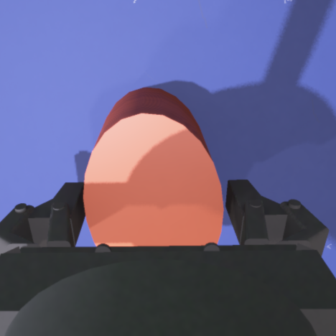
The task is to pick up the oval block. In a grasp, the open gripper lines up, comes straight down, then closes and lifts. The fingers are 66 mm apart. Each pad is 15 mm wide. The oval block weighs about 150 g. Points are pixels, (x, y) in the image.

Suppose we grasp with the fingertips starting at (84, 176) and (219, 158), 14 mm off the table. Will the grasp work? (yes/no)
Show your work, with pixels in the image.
Way in: clear.
The fingers overlap it by 26 mm from their tips.
Width at the pads: 57 mm
Once gripped, the pads press on it about 5° from head-on.
Weight: about 150 g
Center of mass: (153, 189), 9 mm horizontally from the middle of where it's gripped
The pads can hold that.
Answer: yes
